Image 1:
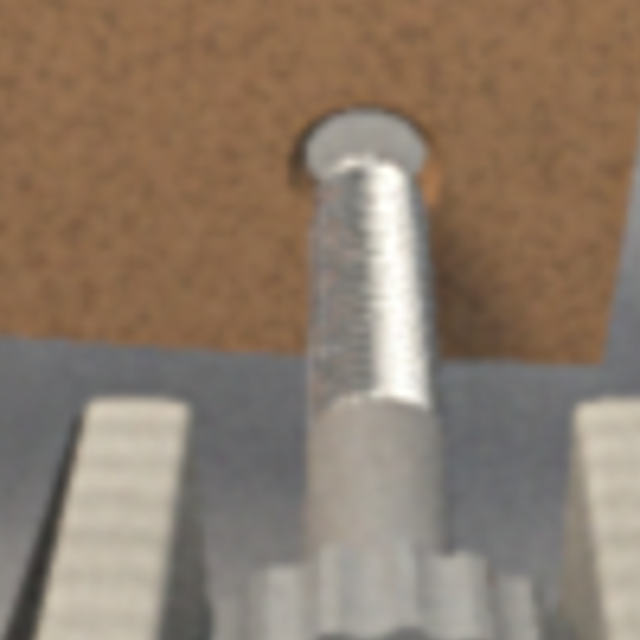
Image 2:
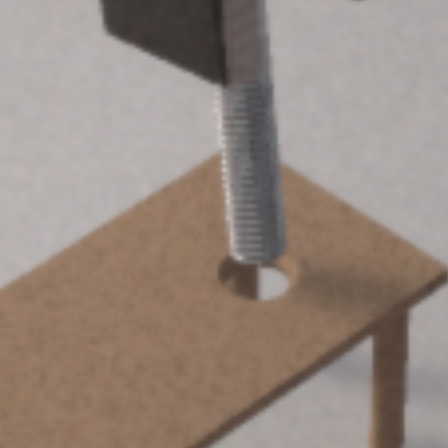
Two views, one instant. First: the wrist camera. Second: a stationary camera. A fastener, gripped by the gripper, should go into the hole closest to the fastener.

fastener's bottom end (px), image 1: x=368, y=203
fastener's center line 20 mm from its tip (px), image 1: x=373, y=367
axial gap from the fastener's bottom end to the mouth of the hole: 3.9 mm
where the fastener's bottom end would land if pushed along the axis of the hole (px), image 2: x=259, y=271
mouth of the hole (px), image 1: x=365, y=171
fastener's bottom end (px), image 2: x=259, y=249
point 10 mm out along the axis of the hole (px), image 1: x=364, y=257
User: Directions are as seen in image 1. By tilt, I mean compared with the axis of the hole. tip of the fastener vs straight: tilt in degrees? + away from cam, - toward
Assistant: +7°
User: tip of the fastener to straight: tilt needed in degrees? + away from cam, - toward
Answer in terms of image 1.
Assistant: -7°
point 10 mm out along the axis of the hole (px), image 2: x=258, y=214
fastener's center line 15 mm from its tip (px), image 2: x=250, y=154
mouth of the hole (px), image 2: x=258, y=272
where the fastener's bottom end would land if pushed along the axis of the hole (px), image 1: x=368, y=170
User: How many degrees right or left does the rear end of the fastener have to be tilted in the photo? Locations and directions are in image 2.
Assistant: 5° right.
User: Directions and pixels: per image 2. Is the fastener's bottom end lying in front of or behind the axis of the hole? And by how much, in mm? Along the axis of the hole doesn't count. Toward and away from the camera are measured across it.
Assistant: behind, 0.2 mm
